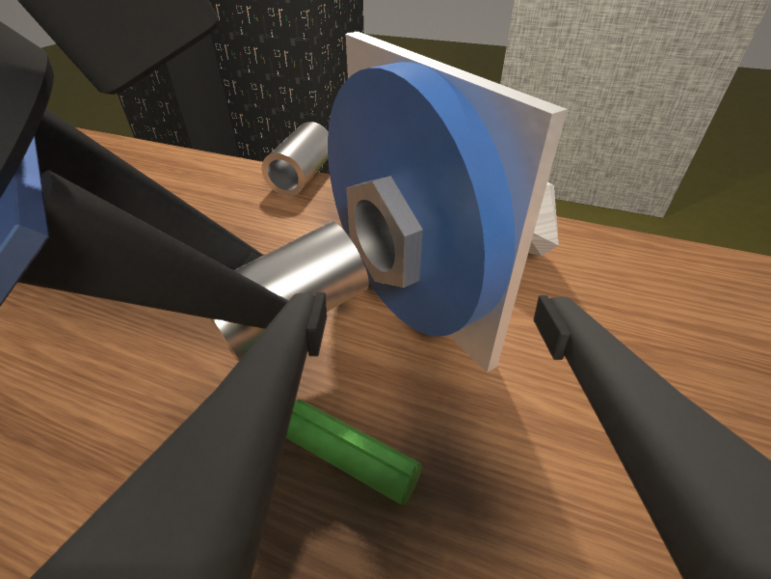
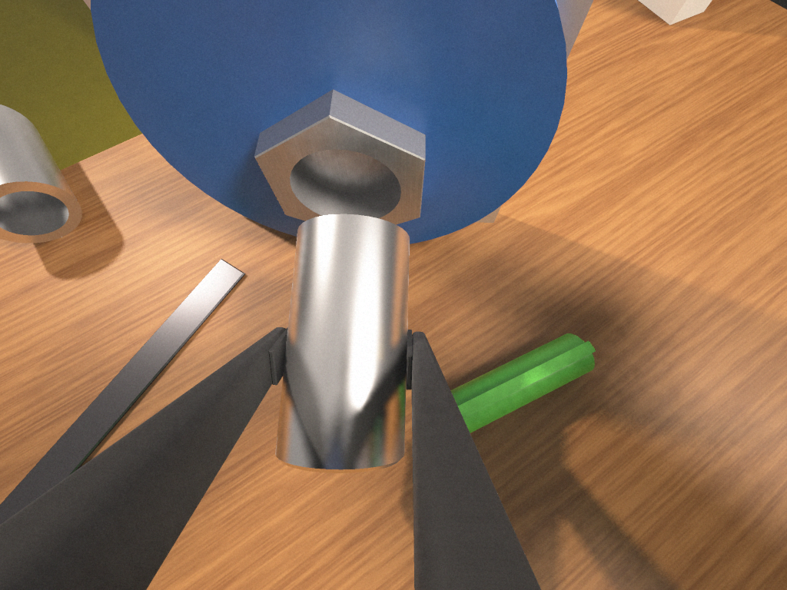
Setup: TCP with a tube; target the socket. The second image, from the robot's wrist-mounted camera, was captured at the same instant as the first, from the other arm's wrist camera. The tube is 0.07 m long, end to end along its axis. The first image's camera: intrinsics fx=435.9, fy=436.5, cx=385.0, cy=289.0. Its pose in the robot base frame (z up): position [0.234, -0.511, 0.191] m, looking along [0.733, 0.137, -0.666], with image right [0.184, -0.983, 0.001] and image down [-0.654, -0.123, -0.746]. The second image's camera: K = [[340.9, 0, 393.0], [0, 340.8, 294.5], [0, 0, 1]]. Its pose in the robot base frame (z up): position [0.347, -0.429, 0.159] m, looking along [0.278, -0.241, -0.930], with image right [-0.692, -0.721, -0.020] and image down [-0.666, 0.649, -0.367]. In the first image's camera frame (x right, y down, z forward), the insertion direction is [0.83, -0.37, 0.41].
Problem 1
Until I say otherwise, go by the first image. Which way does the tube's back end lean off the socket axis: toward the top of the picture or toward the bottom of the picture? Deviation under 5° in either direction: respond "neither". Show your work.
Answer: Tip at [347, 255]
50 mm back along its center line: [257, 304]
If it were straight, that would be at [253, 292]
The difference has a component of 13.3 px toward the bottom of the picture
At about 2.16 px/mm, that's 13.3 / 2.16 = 6.2 mm
Its back end leans asin(6.2 / 50) = 7° that way, so its tip points toward the top of the picture
So: down
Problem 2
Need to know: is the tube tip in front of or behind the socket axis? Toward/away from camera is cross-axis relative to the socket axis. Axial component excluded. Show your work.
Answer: The first image: tip at [347, 255], socket at [373, 236]
The second image: tip at [354, 238], socket at [346, 191]
Let g be the gap along the axis, d the offset away from the first image's camera, and s the offset downward in the first image
s ≈ 4.6 mm
In the first image it looks 15.6 mm out along the axis: 0.9 g + 0.43 d = 15.6
In the second image it looks 4.5 mm across the axis (right is positive): -0.61 d + 0.79 s = 4.5
Solving: g = 18.0 mm, d = -1.4 mm
So: in front
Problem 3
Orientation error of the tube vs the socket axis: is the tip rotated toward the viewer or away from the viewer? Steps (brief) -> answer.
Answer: If it were straight, the tube would be seen about 69° from end-on
It's seen about 75° from end-on
Its back end leans 75 - 69 = 6° away from the viewer, so its tip points toward the viewer
So: toward
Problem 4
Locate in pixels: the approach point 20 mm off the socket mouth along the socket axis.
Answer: [340, 249]
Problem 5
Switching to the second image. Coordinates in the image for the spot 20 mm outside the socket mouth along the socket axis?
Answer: [341, 239]
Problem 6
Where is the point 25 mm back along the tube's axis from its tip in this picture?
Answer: [350, 309]
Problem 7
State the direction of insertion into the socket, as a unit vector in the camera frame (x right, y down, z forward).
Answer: [0.04, -0.93, 0.37]
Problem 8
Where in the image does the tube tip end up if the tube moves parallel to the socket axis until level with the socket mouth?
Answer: [358, 196]
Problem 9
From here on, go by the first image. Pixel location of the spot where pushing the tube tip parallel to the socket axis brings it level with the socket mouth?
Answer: [377, 244]
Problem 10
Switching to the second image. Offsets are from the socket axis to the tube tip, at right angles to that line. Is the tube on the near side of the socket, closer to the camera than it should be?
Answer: No
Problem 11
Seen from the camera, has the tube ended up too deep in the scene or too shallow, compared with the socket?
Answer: Too deep
